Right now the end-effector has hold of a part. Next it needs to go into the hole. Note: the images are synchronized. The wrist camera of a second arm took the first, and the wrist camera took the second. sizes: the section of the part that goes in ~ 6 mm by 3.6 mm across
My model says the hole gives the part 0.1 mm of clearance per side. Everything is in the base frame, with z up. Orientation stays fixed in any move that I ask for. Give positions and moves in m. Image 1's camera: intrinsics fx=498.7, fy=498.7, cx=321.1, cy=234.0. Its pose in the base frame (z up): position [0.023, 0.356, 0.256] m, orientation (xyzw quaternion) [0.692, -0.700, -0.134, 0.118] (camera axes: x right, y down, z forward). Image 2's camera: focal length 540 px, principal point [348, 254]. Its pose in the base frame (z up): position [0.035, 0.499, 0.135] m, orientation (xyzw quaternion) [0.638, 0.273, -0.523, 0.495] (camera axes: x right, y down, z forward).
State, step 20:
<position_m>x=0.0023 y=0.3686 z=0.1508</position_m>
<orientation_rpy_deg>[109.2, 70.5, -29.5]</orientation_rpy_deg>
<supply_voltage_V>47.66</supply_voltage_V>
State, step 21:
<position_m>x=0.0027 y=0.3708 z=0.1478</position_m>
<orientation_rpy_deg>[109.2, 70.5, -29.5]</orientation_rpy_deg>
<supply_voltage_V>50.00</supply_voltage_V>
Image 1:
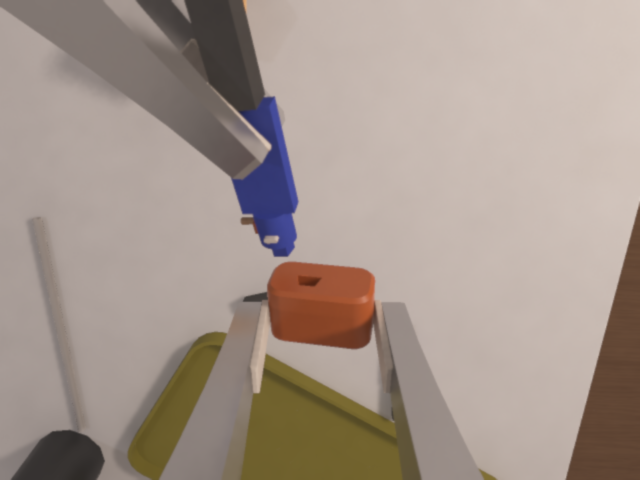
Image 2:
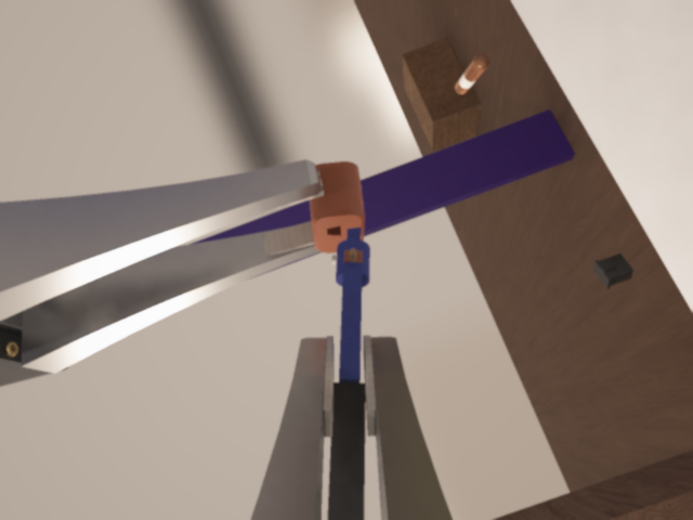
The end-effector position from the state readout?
x=0.0027 y=0.3708 z=0.1478

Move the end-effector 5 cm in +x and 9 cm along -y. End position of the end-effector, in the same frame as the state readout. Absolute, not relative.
x=0.0527 y=0.2808 z=0.1478

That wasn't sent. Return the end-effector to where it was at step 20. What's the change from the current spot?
x=-0.0004 y=-0.0022 z=0.0030

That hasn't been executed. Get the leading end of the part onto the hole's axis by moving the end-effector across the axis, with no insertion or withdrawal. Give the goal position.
x=0.0014 y=0.3641 z=0.1539
